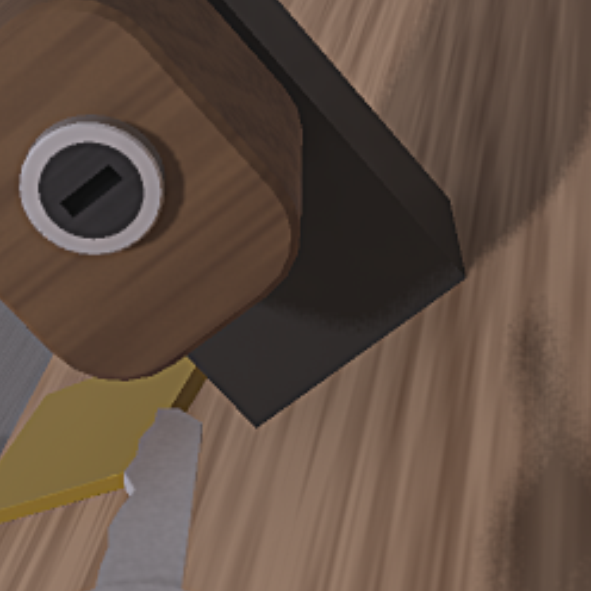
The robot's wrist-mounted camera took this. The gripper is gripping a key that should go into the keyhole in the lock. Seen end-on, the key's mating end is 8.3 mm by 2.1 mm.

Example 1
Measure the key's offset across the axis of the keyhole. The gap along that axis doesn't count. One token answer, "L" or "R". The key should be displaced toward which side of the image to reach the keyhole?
L

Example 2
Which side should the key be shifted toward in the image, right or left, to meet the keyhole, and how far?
Left, 16.2 mm

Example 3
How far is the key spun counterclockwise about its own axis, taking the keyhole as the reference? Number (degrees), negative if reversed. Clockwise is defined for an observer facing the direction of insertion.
-39.3

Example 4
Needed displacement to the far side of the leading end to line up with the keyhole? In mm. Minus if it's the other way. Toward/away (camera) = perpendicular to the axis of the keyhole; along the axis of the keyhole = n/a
-10.2

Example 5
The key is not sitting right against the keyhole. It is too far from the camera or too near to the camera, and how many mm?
Too far from the camera, by 10.2 mm.

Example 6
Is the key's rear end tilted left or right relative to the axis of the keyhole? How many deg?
0.0 degrees

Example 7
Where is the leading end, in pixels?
(168, 416)

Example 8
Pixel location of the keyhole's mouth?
(91, 190)

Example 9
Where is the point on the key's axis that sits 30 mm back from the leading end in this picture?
(141, 582)

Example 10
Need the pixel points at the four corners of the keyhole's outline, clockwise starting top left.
(59, 202), (109, 163), (123, 178), (73, 217)

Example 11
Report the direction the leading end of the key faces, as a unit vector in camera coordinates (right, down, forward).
[0.00, -0.33, 0.94]

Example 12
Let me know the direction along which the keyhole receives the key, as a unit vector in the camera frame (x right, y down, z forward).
[0.00, -0.33, 0.94]

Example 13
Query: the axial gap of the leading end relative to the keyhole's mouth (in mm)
33.9 mm

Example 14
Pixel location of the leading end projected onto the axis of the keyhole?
(50, 310)

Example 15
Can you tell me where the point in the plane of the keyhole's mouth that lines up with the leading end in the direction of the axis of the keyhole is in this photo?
(190, 283)
